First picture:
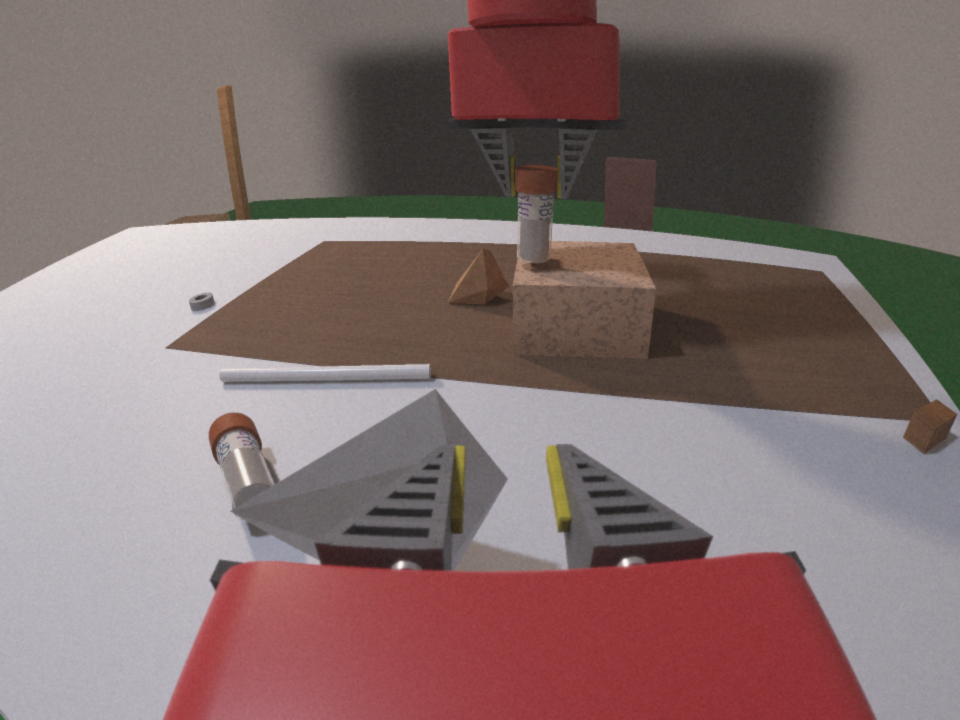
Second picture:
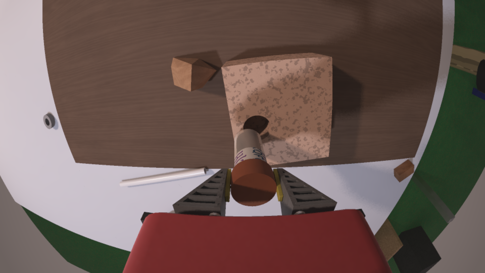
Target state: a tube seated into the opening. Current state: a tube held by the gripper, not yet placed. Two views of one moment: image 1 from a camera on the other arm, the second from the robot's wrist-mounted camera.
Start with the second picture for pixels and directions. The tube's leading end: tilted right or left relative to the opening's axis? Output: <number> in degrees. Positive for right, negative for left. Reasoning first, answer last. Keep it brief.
Leading end at (247, 140)
50 mm back along its center line: (252, 181)
If it were straight, that would be at (249, 181)
The difference has a component of 3.0 px right
At about 1.71 px/mm, that's 3.0 / 1.71 = 1.8 mm
Its back end leans asin(1.8 / 50) = 2° that way, so its leading end points left
=> -2
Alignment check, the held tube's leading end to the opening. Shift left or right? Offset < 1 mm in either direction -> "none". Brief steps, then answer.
Leading end at (247, 140), opening at (257, 128)
Gap along the axis ≈ 5.9 mm
Pushed straight in, it lands at (247, 137)
Its miss has a component of 10.3 px left
Scale that way ≈ 1.22 px/mm
Offset = 10.3 / 1.22 = 8.4 mm
=> Right
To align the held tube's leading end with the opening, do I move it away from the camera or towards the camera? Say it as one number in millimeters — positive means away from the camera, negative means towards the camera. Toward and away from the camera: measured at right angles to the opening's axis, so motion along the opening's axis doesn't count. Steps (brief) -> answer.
The second picture: leading end at (247, 140), opening at (257, 128)
The first picture: leading end at (533, 258), opening at (547, 263)
Let g be the gap along the axis, d the offset away from the second picture's camera, and s the offset to the right in the second picture
s ≈ -8.5 mm
In the second picture it looks 8.3 mm out along the axis: 0.43 g + 0.9 d + 0.06 s = 8.3
In the first picture it looks 3.4 mm out along the axis: 0.94 g - 0.33 d - 0.01 s = 3.4
Solving: g = 6.0 mm, d = 6.9 mm
=> -6.9
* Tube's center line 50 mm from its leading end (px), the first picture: (536, 181)
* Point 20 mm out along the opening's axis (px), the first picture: (547, 234)
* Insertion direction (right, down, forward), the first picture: [0.04, 0.87, 0.50]
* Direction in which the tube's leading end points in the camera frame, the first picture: [0.01, 0.86, 0.51]
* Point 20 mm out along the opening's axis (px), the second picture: (258, 140)
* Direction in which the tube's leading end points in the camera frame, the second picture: [-0.04, -0.47, 0.88]
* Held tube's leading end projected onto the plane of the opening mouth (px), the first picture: (534, 267)
